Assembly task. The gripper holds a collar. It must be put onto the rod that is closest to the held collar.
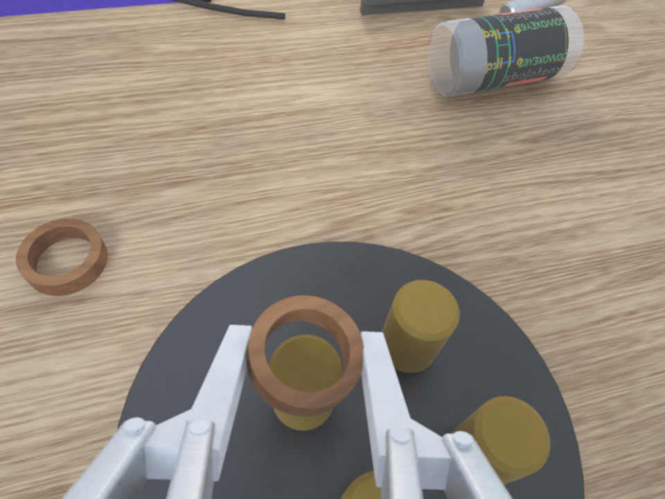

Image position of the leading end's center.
(302, 359)

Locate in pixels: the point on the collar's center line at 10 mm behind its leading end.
(307, 348)

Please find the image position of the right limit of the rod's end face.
(336, 368)

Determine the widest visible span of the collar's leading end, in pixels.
112

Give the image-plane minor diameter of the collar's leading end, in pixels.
106

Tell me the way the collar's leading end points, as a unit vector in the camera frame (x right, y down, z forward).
[-0.21, 0.52, 0.83]

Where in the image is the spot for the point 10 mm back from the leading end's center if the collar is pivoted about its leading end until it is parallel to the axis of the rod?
(303, 348)

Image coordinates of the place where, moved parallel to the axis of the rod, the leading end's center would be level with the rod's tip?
(302, 368)

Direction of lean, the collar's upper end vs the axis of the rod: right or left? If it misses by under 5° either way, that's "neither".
right

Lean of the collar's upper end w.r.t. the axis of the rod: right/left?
right

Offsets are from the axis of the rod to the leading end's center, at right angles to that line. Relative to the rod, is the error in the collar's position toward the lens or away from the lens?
Toward the lens

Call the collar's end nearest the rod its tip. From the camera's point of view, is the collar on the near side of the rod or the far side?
The near side.

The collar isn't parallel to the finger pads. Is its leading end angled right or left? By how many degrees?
8° left
